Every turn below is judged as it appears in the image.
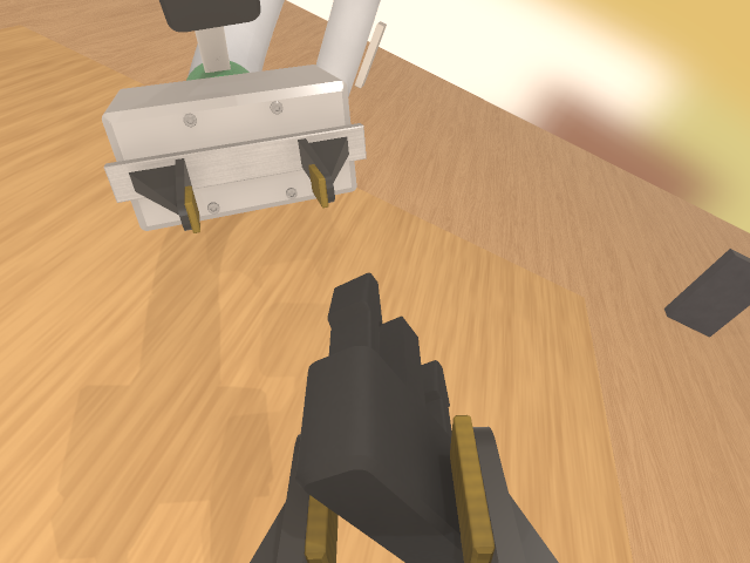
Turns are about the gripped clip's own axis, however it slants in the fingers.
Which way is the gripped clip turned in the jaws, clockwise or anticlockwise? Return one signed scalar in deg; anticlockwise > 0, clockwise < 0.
+27
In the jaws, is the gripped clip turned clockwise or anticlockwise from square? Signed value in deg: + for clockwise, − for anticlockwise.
-27
